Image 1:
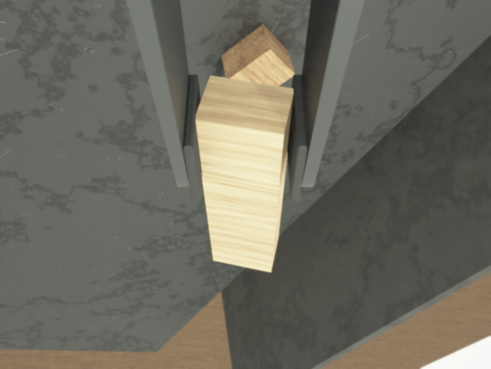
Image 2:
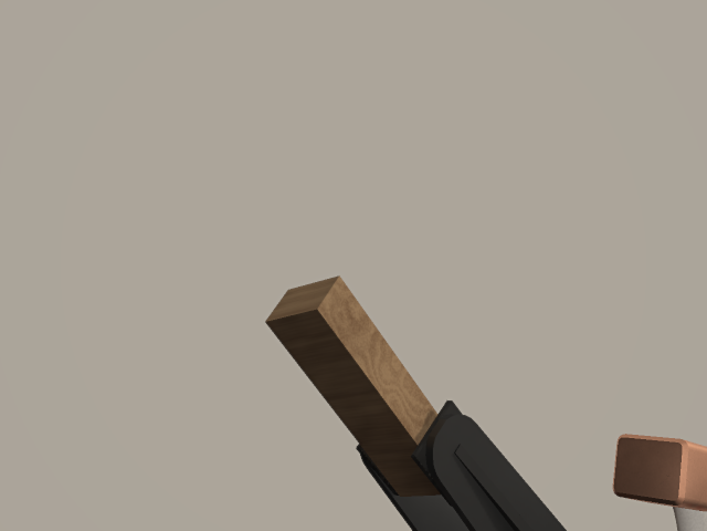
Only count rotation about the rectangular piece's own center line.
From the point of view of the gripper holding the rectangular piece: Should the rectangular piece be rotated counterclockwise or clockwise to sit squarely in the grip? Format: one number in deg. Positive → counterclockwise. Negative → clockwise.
+13
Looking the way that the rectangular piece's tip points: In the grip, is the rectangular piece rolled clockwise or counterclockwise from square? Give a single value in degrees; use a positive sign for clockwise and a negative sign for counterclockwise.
+13
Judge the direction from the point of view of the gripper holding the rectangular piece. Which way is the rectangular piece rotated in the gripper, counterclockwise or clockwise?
clockwise
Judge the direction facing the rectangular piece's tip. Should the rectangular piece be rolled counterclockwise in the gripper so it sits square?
no
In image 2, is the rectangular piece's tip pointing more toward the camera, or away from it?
toward
